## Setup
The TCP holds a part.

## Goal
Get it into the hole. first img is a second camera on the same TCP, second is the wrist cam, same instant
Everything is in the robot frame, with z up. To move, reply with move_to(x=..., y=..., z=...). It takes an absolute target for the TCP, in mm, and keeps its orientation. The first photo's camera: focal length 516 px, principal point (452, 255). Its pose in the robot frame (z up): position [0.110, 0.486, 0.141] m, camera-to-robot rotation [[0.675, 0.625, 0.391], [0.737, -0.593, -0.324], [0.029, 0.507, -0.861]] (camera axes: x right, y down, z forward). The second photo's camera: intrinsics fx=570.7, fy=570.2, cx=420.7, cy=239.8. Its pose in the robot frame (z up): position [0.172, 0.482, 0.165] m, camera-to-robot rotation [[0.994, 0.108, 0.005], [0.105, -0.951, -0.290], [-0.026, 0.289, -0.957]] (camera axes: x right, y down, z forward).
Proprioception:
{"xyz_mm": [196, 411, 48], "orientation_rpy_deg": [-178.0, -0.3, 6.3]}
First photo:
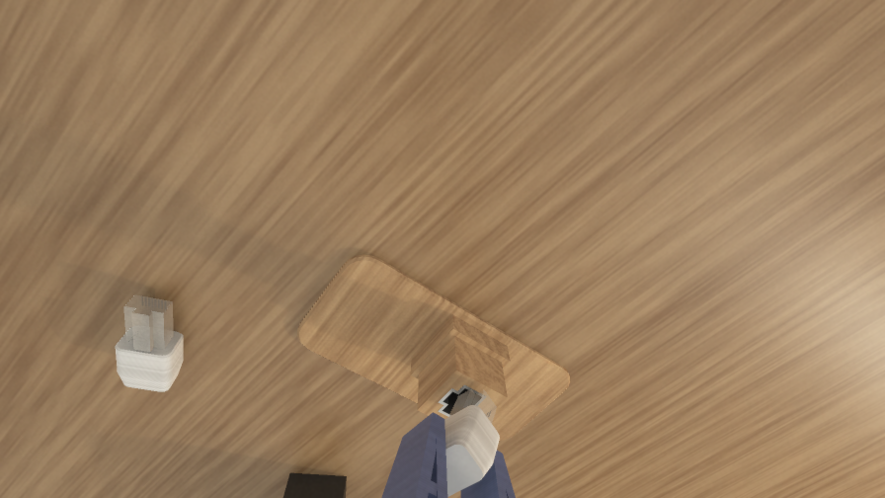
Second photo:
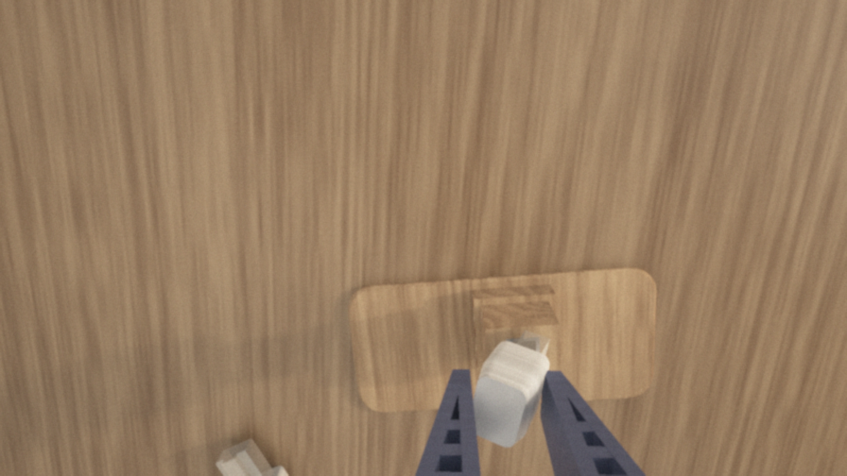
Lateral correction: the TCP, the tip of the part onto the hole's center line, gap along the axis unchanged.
move_to(x=195, y=407, z=48)
